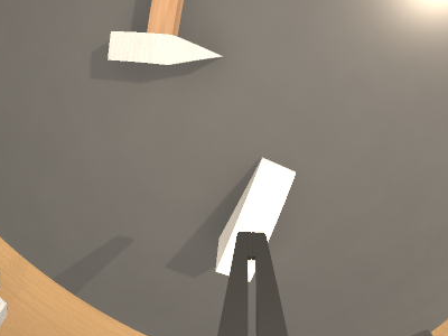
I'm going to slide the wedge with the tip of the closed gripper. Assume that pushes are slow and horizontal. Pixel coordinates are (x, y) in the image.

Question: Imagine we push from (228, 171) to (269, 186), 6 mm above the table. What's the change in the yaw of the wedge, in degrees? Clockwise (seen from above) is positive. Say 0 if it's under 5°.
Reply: 24
